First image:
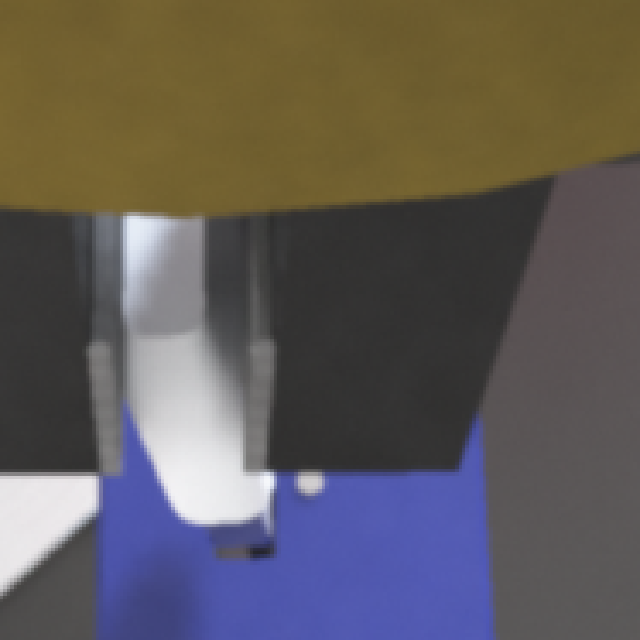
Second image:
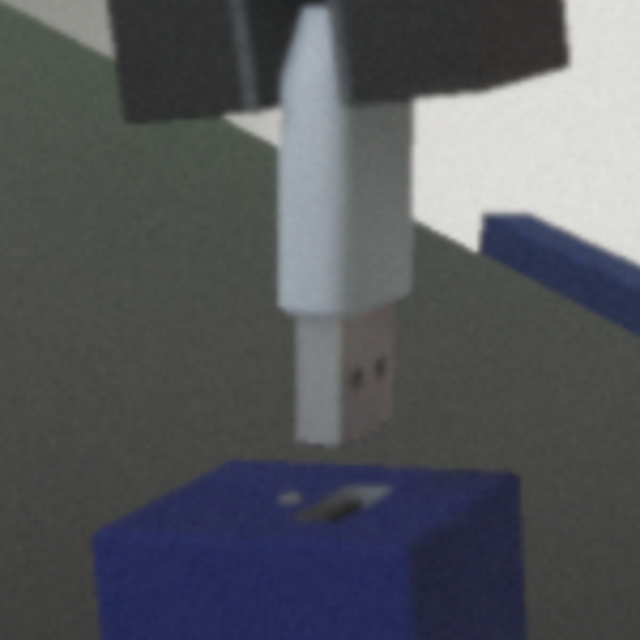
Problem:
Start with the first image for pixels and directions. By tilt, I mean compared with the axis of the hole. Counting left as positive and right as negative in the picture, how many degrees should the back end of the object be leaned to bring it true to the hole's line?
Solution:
-5°
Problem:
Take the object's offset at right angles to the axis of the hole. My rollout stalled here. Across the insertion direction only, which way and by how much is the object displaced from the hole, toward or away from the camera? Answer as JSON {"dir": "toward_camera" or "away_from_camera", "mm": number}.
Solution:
{"dir": "toward_camera", "mm": 1.4}
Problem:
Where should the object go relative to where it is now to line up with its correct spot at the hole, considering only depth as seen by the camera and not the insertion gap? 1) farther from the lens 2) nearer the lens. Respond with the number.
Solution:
1
